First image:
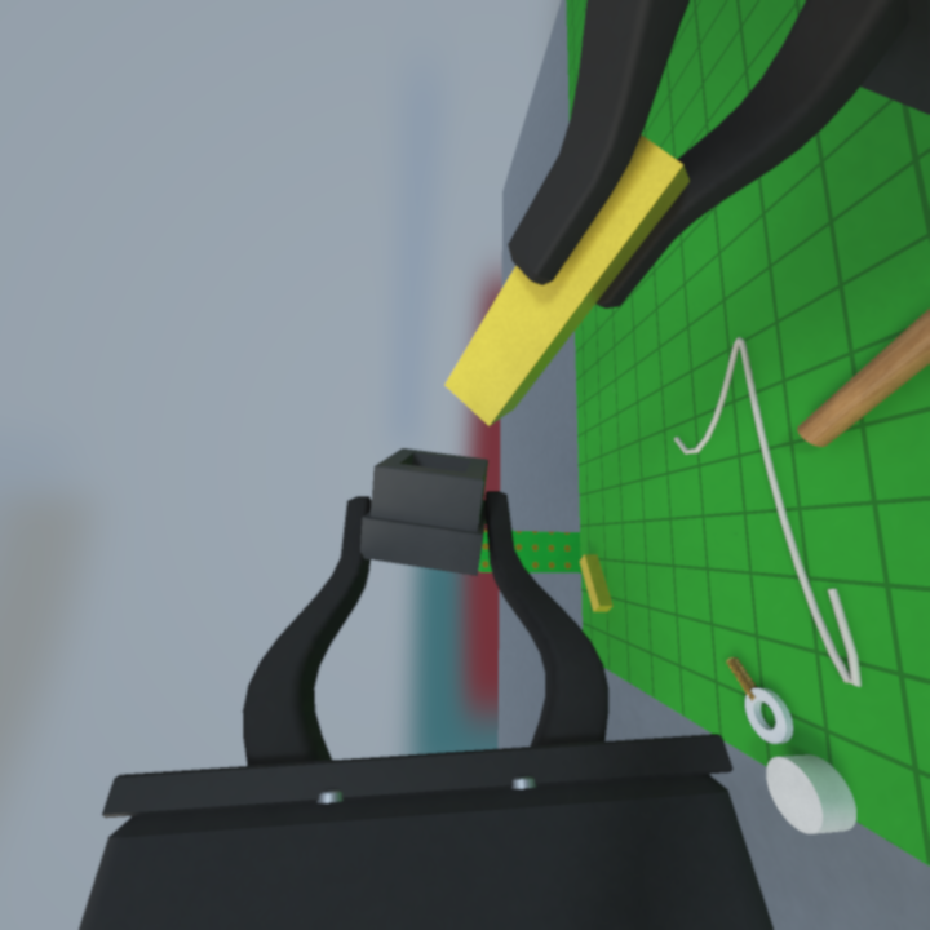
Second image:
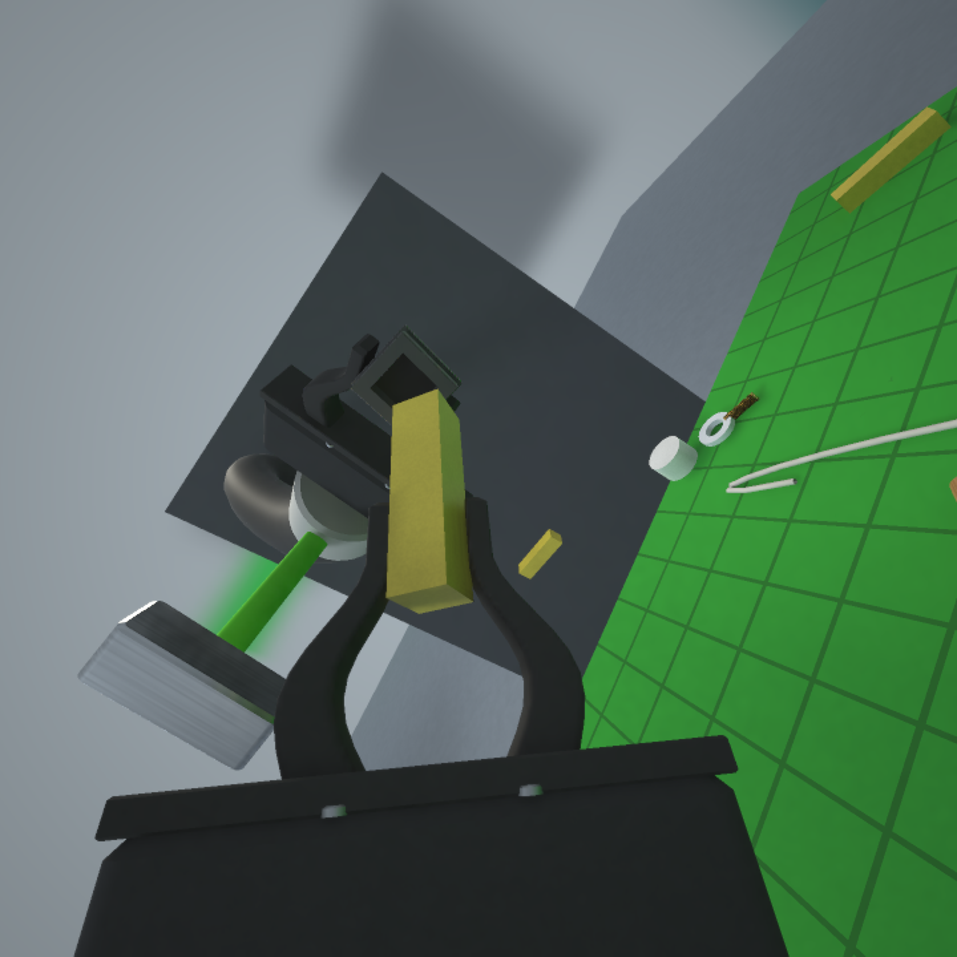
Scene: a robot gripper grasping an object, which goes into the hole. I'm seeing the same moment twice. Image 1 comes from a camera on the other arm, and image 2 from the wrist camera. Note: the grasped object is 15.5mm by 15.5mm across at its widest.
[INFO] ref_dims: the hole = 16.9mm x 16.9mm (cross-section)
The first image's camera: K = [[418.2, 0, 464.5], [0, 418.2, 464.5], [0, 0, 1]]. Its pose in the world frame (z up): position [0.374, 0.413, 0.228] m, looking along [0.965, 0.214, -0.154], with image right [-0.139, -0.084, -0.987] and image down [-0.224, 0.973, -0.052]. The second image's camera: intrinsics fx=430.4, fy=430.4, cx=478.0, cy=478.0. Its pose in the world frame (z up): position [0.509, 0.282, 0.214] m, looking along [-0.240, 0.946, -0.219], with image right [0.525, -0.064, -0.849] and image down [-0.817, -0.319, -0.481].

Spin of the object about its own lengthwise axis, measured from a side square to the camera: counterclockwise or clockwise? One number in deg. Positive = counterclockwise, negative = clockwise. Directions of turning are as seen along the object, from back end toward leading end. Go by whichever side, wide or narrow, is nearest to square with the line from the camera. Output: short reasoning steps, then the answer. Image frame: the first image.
Across its leading end, its midline runs from [459, 378] to [502, 417]
Square to the camera, that would run from [456, 381] to [504, 414]
So it's rolled about 14° clockwise
=> -14

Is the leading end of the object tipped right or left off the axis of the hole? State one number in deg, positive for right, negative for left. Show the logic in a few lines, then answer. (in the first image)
Leading end at [480, 397]
50 mm back along its center line: [611, 207]
If it were straight, that would be at [506, 188]
The difference has a component of 90.7 px right
At about 4.61 px/mm, that's 90.7 / 4.61 = 19.7 mm
Its back end leans asin(19.7 / 50) = 23° that way, so its leading end points left
=> -23

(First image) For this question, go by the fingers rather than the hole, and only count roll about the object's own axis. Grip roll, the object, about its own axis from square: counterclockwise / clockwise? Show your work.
Across its leading end, its midline runs from [459, 378] to [502, 417]
Square in the fingers, that would run from [467, 378] to [495, 418]
So it's rolled about 24° counterclockwise
=> counterclockwise

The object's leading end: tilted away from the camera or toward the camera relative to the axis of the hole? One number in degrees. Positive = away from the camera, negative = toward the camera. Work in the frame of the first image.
29

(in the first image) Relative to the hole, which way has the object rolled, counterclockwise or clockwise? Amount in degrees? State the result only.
19 degrees clockwise

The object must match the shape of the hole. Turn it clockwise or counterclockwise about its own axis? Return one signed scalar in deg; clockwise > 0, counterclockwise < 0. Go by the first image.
-19
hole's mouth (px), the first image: [437, 461]
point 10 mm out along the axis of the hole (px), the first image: [441, 425]
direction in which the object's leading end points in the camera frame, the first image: [-0.48, 0.64, 0.60]
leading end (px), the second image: [427, 412]
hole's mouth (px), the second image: [404, 388]
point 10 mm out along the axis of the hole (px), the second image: [402, 392]
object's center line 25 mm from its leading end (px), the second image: [428, 478]
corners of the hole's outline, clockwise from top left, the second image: [403, 352], [438, 388], [406, 421], [369, 388]
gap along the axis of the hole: 18.2 mm
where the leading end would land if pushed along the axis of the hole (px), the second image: [428, 403]
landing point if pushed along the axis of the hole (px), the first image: [472, 464]

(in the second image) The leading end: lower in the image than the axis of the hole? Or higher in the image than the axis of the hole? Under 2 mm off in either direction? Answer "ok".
lower

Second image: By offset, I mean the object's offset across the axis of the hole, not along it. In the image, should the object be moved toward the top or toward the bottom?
Top
